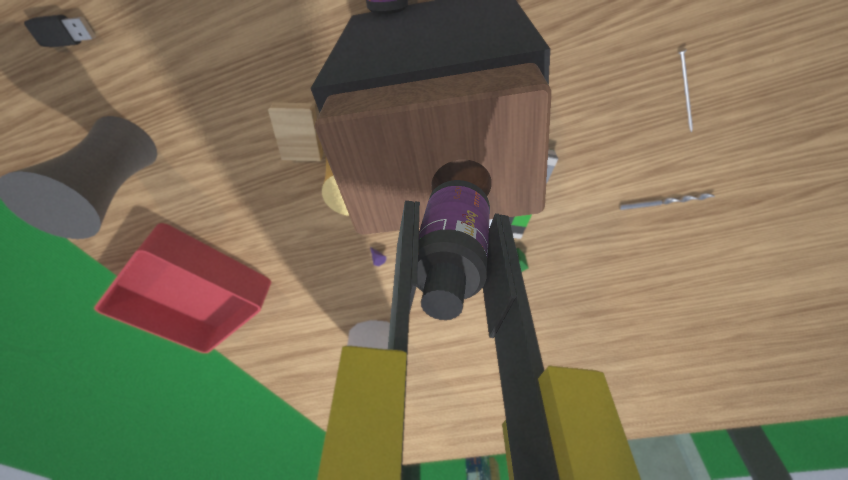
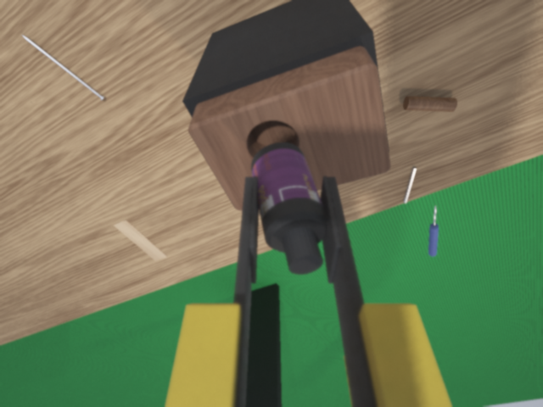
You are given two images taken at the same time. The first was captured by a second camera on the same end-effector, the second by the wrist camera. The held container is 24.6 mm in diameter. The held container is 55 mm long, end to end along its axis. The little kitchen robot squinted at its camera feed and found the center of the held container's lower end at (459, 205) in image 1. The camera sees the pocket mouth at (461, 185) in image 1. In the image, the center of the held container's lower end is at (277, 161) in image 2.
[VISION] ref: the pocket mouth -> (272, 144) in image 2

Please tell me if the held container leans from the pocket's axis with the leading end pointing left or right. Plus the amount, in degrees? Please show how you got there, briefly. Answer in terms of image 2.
Leading end at (277, 161)
50 mm back along its center line: (302, 252)
If it were straight, that would be at (279, 247)
The difference has a component of 23.9 px right
At about 2.87 px/mm, that's 23.9 / 2.87 = 8.3 mm
Its rear end leans asin(8.3 / 50) = 10° that way, so its leading end points left
Answer: left, 10 degrees

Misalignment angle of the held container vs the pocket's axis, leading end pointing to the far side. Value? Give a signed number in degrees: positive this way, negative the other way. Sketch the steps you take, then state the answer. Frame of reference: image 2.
If it were straight, the held container would be seen about 36° from end-on
It's seen about 42° from end-on
Its rear end leans 42 - 36 = 6° to the far side, so its leading end points to the near side
Answer: -6
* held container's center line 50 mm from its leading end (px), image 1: (443, 293)
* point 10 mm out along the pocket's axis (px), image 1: (462, 200)
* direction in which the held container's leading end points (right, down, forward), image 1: [0.15, -0.59, 0.79]
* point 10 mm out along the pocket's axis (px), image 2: (273, 156)
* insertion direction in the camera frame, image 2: [0.00, -0.68, 0.73]
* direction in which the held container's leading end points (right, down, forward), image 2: [-0.17, -0.73, 0.66]
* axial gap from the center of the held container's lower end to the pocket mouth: 14.1 mm
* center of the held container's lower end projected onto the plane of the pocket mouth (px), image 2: (276, 144)
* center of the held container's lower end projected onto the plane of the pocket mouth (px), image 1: (457, 184)

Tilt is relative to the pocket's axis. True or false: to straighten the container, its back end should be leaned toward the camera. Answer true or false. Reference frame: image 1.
false

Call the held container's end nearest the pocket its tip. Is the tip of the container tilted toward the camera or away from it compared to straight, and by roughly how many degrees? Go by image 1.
Away from the camera, 8°

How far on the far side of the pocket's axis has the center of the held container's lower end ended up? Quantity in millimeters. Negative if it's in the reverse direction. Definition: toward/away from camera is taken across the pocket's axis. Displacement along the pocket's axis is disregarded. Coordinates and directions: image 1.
-0.7

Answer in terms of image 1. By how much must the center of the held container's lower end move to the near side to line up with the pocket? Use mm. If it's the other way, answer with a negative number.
-0.7
